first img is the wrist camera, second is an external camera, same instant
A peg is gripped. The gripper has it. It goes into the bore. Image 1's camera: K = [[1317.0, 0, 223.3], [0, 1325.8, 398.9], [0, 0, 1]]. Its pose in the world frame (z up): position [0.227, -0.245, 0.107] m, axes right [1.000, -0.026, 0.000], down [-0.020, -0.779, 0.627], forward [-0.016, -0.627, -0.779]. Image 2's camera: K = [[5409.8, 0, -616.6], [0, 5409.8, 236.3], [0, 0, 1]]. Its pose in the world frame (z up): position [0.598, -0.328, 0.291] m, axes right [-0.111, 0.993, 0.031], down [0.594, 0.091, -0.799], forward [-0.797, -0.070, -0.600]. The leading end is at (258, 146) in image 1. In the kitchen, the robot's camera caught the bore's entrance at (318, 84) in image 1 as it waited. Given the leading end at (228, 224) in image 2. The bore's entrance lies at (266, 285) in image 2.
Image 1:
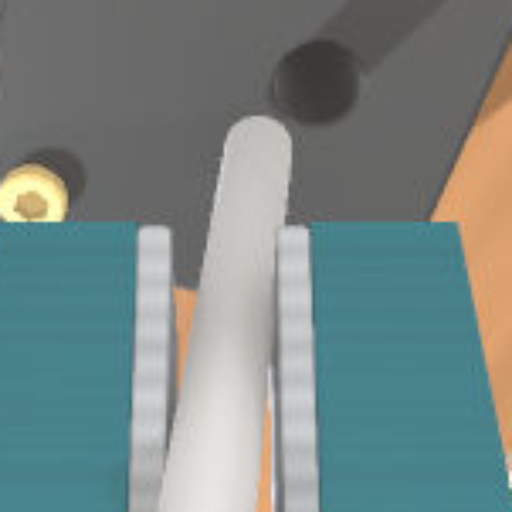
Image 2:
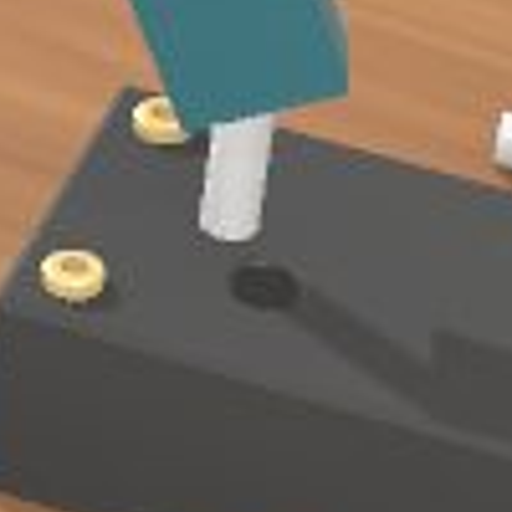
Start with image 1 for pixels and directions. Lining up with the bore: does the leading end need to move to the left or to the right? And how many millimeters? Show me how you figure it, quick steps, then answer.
Leading end at (258, 146), bore at (318, 84)
Gap along the axis ≈ 2.7 mm
Pushed straight in, it lands at (258, 129)
Its miss has a component of 64.3 px to the left
Scale that way ≈ 13.83 px/mm
Offset = 64.3 / 13.83 = 4.6 mm
So: Right, 4.6 mm
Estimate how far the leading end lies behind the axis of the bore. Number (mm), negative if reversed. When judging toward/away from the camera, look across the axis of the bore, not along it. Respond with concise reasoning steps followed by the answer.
Image 1: leading end at (258, 146), bore at (318, 84)
Image 2: leading end at (228, 224), bore at (266, 285)
Let g be the gap along the axis, d the offset away from image 1's camera, and s the offset to the right in image 1
s ≈ -4.6 mm
In image 1 it looks 3.6 mm out along the axis: 0.44 g + 0.9 d + 0.05 s = 3.6
In image 2 it looks 4.5 mm out along the axis: 0.8 g - 0.12 d - 0.58 s = 4.5
Solving: g = 2.7 mm, d = 2.9 mm
So: 2.9
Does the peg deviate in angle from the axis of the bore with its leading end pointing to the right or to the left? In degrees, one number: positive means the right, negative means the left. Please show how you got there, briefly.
Leading end at (258, 146)
30 mm back along its center line: (221, 412)
If it were straight, that would be at (270, 414)
The difference has a component of 48.9 px to the left
At about 18.5 px/mm, that's 48.9 / 18.5 = 2.6 mm
Its rear end leans asin(2.6 / 30) = 5° that way, so its leading end points to the right
So: 5
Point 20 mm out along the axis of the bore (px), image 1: (337, 233)
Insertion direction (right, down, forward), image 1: [0.00, -0.63, 0.78]
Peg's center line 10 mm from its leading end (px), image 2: (244, 122)
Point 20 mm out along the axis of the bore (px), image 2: (297, 89)
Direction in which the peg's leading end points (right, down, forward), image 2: [-0.05, 0.85, 0.53]
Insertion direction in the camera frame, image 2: [-0.03, 0.80, 0.60]
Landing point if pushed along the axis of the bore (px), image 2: (224, 250)
